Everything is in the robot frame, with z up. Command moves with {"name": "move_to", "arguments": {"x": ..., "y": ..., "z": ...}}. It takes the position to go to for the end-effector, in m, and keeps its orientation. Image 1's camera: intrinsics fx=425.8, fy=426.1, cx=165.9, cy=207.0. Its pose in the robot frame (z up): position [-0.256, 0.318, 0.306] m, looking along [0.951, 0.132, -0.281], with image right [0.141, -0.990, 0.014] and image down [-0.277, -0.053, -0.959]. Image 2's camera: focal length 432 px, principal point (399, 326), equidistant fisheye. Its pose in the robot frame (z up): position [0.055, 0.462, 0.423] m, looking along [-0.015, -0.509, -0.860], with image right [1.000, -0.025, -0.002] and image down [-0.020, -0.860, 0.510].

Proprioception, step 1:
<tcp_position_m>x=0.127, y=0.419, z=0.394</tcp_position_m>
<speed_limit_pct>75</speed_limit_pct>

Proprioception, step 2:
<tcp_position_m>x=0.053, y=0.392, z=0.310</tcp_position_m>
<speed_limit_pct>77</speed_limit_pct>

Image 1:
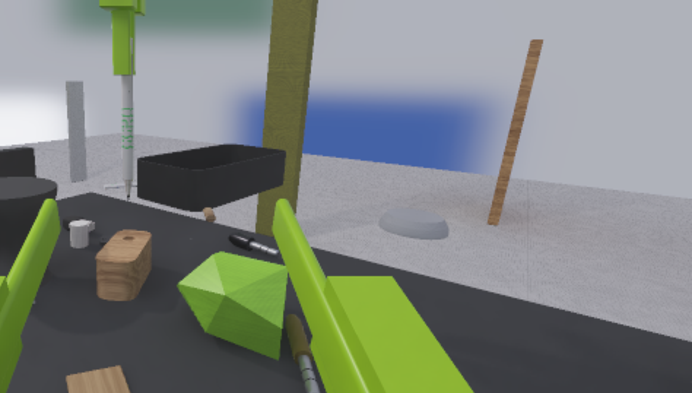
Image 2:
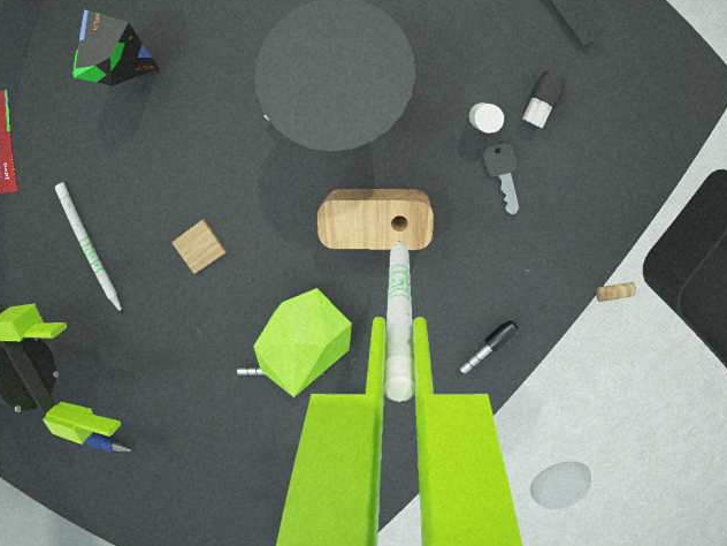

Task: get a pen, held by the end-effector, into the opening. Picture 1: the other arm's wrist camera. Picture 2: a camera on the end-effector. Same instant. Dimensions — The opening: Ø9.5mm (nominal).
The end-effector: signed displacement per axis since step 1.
x=-0.074, y=-0.027, z=-0.084

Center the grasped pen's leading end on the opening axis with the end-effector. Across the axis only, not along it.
{"name": "move_to", "arguments": {"x": 0.053, "y": 0.392, "z": 0.310}}
